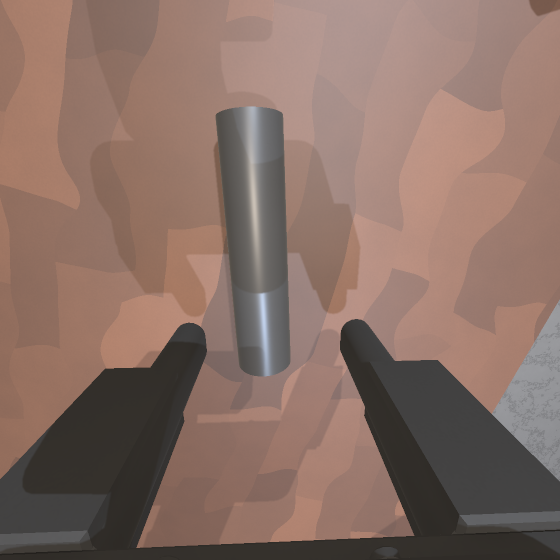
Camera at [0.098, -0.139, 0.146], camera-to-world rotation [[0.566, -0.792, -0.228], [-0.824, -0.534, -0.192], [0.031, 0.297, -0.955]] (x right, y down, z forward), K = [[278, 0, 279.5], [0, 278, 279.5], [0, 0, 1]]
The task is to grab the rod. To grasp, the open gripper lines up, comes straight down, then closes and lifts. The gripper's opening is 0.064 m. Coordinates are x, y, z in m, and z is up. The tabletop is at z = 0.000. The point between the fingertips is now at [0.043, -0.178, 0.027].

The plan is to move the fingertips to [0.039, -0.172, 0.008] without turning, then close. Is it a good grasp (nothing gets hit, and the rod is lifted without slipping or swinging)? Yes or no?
Yes

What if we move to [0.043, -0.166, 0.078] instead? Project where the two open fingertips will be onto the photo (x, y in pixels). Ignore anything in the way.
[133, 410] and [349, 404]

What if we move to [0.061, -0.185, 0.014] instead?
[243, 310] and [366, 308]

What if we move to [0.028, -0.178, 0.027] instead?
[191, 364] and [321, 361]
